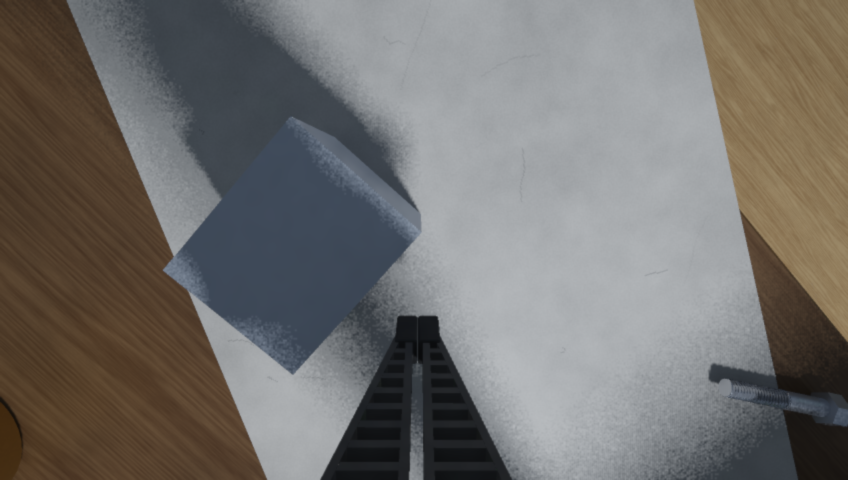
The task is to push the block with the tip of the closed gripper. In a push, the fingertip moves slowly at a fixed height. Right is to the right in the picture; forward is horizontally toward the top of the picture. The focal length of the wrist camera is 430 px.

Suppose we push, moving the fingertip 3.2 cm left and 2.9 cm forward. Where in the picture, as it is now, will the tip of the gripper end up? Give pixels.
[342, 261]

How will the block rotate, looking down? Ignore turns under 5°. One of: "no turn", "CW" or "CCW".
no turn

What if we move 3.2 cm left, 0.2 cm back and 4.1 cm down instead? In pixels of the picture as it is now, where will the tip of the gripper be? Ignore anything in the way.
[356, 304]

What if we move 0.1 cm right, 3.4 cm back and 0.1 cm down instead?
[419, 398]
